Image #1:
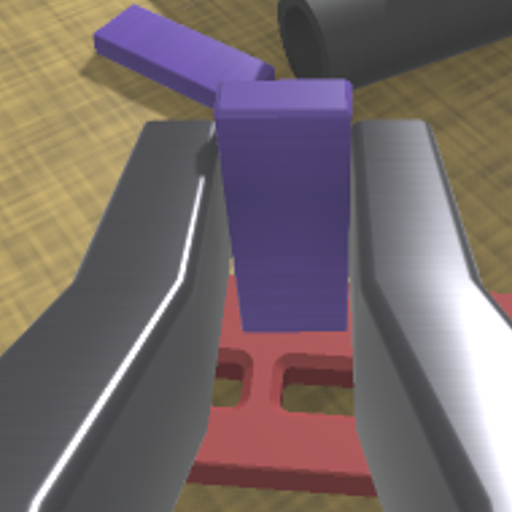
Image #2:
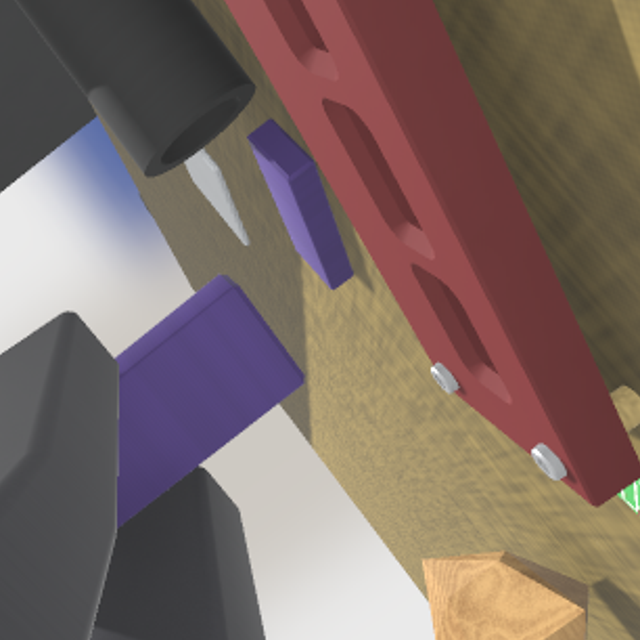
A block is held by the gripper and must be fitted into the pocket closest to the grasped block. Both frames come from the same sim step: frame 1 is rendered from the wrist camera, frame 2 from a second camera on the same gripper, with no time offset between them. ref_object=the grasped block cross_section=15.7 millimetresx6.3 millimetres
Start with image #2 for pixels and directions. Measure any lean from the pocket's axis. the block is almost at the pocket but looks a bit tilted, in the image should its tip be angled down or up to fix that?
its tip should be angled down.
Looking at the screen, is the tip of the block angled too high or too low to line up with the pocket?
Too high
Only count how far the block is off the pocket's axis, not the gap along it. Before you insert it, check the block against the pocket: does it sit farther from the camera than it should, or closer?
Farther
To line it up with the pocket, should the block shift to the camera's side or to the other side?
the camera's side
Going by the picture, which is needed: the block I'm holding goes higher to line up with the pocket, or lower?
higher
